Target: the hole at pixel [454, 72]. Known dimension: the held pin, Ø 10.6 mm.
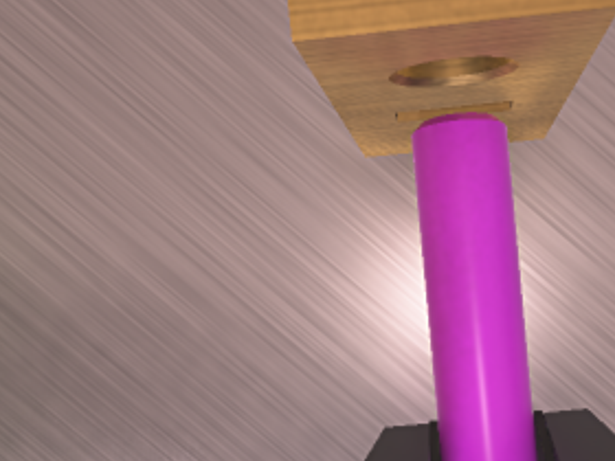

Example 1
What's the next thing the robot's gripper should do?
Tilt the held pin's tail end 5 degrees to the far side, pivoting on its tip. Shift the held pin 10.0 mm to the near side. Then slide it straight in.

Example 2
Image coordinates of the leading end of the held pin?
[458, 123]

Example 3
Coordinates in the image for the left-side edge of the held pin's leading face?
[419, 127]

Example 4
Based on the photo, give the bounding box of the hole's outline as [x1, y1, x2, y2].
[396, 58, 512, 85]

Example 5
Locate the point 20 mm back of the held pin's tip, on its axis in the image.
[474, 303]

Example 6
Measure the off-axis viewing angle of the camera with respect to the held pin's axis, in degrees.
76

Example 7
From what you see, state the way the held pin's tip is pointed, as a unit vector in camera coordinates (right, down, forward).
[-0.09, -1.00, -0.01]

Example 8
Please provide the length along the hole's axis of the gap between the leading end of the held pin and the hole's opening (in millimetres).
3.4

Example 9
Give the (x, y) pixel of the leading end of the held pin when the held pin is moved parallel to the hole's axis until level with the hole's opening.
[455, 91]

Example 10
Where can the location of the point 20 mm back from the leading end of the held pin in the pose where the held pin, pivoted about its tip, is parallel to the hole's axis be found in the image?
[476, 304]
